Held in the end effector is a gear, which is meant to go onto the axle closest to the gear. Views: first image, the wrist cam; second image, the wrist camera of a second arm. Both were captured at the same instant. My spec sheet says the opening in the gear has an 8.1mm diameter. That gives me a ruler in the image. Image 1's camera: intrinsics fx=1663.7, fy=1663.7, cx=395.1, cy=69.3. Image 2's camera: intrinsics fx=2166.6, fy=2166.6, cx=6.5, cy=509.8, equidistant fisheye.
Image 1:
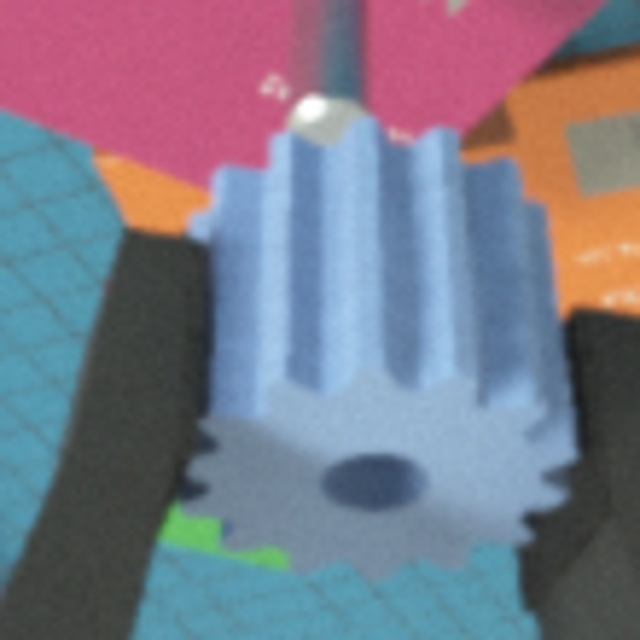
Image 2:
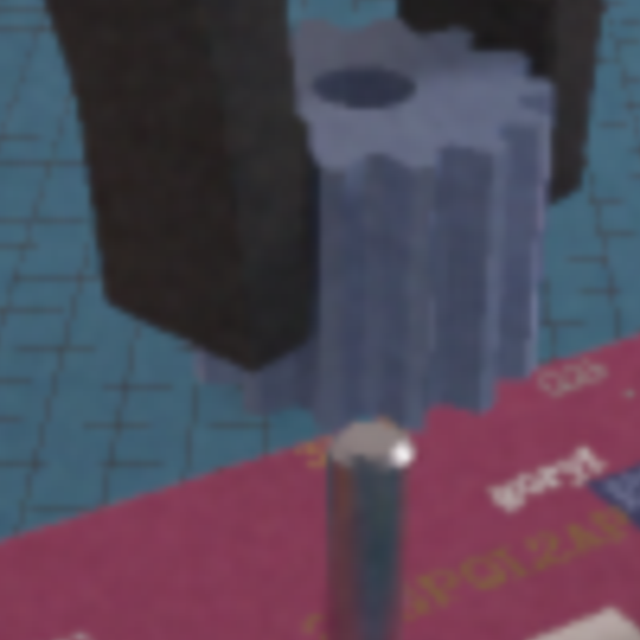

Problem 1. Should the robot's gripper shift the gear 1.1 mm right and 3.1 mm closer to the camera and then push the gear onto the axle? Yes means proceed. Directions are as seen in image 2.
No. That move goes the wrong way. Move the gear 1.1 mm right and 3.1 mm farther from the camera. Then guide it straight on.
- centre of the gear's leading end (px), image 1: (369, 239)
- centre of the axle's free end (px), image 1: (329, 134)
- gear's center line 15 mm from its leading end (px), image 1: (372, 394)
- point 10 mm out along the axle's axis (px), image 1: (329, 223)
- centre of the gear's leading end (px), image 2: (360, 337)
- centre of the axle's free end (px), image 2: (370, 438)
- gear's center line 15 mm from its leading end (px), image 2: (362, 174)
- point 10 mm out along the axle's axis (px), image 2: (373, 339)
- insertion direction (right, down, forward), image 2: [0.07, 0.82, 0.57]
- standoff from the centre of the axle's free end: 11.9 mm
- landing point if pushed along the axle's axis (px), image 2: (357, 458)
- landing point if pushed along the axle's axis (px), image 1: (366, 132)

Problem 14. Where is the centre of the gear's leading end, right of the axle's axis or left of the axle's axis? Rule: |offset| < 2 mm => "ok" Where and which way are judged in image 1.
right

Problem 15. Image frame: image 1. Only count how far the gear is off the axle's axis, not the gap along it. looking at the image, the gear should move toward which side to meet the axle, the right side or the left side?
the left side
